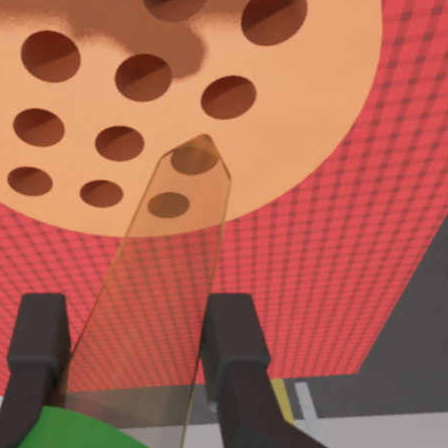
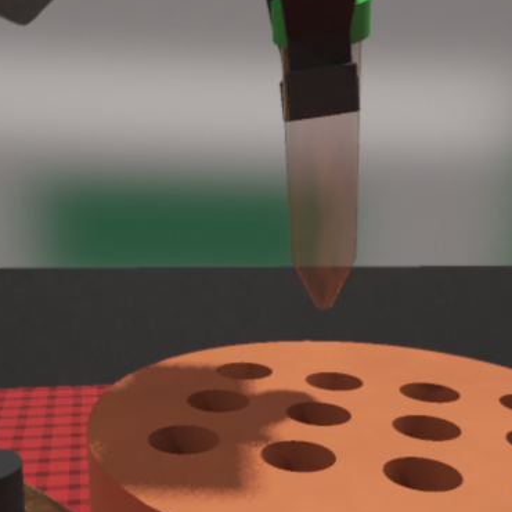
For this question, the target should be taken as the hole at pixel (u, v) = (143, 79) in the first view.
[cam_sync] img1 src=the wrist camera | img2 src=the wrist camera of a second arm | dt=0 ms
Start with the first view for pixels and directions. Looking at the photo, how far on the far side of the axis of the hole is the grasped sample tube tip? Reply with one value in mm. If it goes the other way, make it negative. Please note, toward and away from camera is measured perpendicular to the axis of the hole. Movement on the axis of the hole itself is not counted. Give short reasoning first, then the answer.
The first view: leading end at (204, 140), hole at (143, 79)
The second view: leading end at (323, 304), hole at (318, 413)
Let g be the gap along the axis, d the offset away from the first view's camera, and s the offset to the right in the first view
s ≈ 22.7 mm
In the first view it looks 26.8 mm out along the axis: 0.56 g + 0.83 d - 0.09 s = 26.8
In the second view it looks 48.2 mm out along the axis: 0.93 g + 0.12 d + 0.34 s = 48.2
Solving: g = 42.8 mm, d = 5.9 mm
Answer: 5.9

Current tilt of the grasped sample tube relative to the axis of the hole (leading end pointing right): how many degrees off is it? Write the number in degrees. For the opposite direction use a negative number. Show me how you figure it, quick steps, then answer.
Leading end at (204, 140)
50 mm back along its center line: (176, 229)
If it were straight, that would be at (229, 248)
The difference has a component of 50.1 px left
At about 3.25 px/mm, that's 50.1 / 3.25 = 15.4 mm
Its rear end leans asin(15.4 / 50) = 18° that way, so its leading end points right
Answer: 18

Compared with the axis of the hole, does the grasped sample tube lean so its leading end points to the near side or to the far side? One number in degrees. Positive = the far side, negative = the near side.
11
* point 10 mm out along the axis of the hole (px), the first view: (144, 91)
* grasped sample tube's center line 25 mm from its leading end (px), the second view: (323, 254)
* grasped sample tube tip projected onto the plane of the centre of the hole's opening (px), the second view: (317, 394)
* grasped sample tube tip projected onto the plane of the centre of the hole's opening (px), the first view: (190, 81)

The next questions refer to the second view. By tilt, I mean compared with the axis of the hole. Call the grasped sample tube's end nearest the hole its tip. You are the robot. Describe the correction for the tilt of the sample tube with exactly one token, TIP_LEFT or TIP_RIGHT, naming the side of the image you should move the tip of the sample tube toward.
TIP_LEFT
